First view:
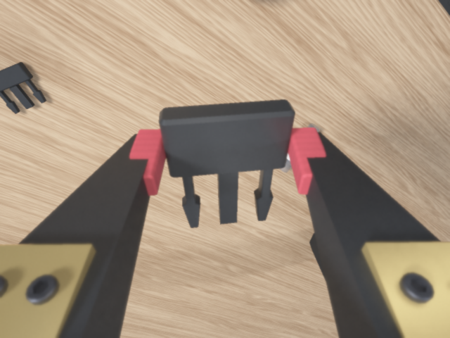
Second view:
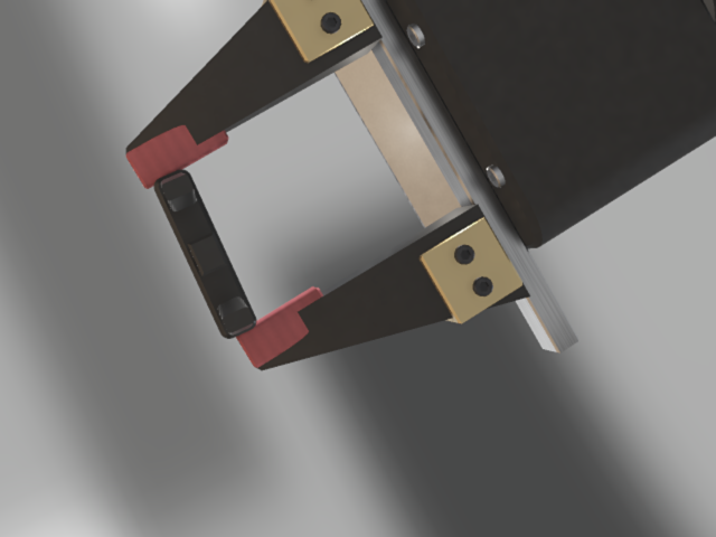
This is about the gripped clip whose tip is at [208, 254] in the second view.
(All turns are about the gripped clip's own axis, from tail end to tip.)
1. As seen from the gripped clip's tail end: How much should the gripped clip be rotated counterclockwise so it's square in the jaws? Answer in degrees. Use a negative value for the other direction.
-6.5
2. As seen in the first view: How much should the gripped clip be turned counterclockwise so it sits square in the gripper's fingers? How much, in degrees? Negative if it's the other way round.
-6.5
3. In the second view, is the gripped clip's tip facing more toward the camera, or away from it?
toward
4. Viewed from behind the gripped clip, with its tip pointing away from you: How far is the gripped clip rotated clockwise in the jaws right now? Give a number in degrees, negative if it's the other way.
-6.5
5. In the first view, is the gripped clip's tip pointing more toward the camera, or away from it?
away
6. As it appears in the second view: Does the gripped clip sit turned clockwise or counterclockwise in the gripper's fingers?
clockwise
